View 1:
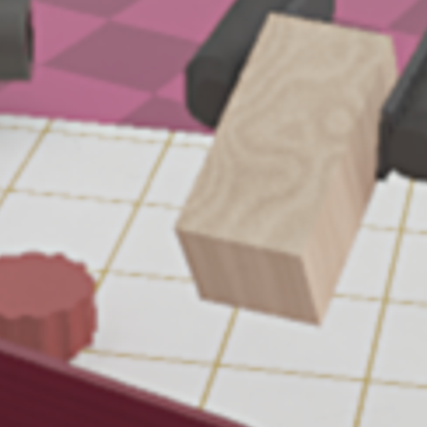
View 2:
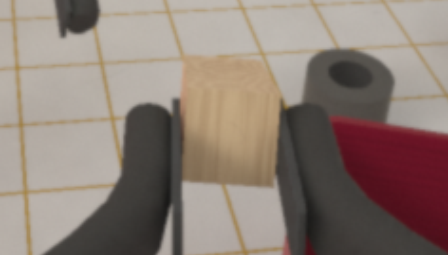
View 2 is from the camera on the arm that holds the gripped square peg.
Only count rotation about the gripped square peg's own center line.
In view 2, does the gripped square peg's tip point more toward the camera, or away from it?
away
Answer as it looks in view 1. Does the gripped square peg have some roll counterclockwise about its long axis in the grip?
yes
